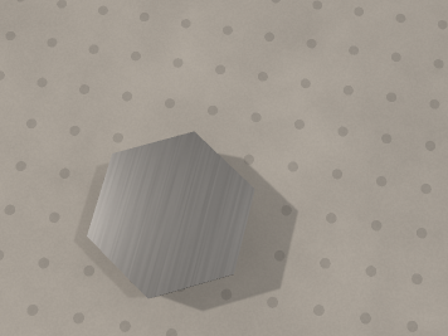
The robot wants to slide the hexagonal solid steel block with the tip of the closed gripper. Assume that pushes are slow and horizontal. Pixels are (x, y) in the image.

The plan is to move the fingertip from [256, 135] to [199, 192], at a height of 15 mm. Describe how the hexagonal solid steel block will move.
It slides along with almost no turn.
